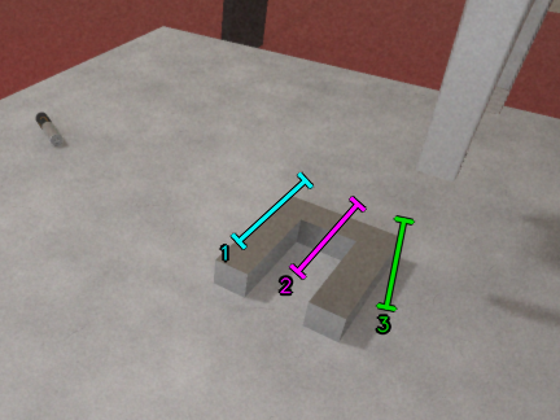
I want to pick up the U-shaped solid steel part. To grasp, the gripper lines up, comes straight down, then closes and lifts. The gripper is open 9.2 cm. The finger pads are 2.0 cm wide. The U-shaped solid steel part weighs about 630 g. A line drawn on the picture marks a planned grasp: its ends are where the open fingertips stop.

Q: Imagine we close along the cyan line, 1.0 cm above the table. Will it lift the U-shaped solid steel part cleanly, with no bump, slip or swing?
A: No.
